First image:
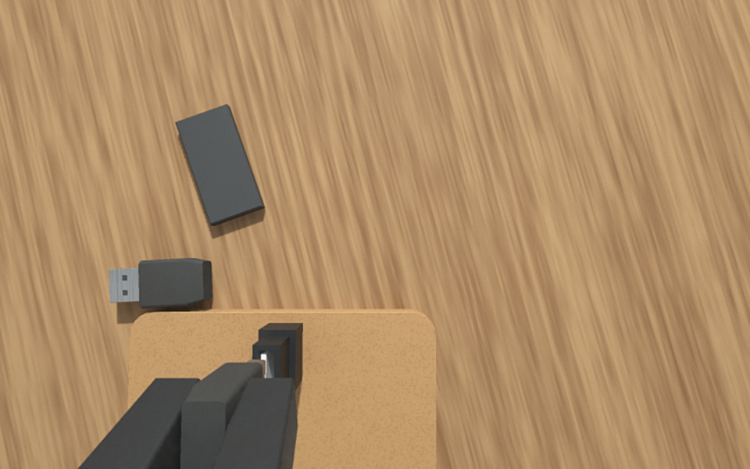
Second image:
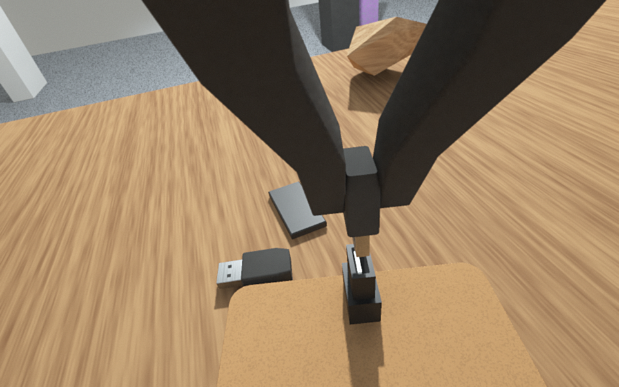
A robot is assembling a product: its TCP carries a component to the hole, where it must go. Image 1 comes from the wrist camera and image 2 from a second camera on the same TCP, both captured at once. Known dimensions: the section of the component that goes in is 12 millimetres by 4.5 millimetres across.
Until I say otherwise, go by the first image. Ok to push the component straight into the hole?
Yes. It's lined up and straight, so slide it straight in.
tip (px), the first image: (257, 382)
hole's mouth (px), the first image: (265, 372)
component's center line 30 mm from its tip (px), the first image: (212, 429)
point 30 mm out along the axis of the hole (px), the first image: (228, 412)
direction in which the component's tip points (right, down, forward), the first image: [0.00, 0.05, 1.00]
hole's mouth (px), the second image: (360, 259)
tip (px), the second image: (359, 243)
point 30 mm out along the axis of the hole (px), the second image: (359, 196)
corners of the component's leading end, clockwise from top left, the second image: (350, 231), (363, 230), (369, 256), (356, 257)
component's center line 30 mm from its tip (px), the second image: (358, 172)
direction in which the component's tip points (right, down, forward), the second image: [0.11, 0.77, 0.63]
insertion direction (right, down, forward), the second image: [0.11, 0.77, 0.63]
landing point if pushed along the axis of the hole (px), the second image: (360, 260)
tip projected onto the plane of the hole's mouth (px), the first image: (265, 372)
